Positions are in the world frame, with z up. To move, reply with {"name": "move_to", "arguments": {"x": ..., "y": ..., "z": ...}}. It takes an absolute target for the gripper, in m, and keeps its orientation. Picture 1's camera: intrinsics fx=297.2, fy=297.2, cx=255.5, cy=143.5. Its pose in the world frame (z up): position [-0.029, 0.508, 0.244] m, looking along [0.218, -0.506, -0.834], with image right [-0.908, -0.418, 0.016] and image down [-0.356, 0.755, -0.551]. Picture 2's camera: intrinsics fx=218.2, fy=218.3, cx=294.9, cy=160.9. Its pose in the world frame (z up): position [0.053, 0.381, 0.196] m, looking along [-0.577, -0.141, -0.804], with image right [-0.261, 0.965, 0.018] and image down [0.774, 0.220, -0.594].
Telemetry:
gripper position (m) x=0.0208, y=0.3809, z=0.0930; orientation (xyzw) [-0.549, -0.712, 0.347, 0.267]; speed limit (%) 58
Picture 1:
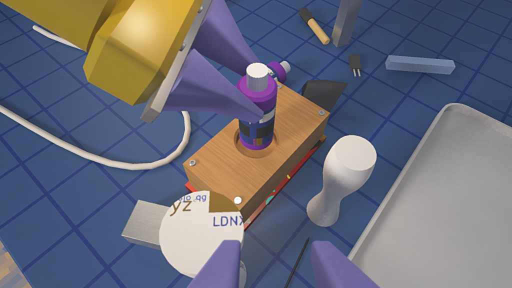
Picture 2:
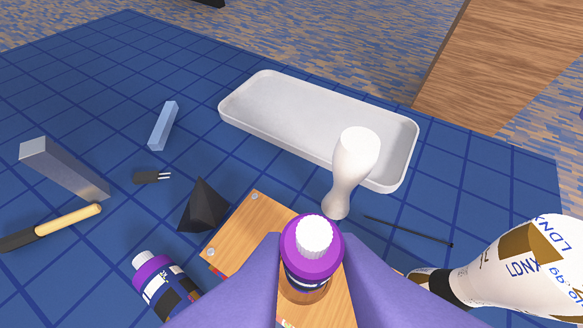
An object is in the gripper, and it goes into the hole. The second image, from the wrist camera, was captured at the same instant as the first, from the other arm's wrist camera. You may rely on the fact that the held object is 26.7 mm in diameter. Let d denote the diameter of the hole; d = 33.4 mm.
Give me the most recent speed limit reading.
58%
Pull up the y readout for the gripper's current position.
0.3809 m
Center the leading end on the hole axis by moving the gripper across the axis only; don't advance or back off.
{"name": "move_to", "arguments": {"x": 0.0212, "y": 0.3792, "z": 0.0930}}
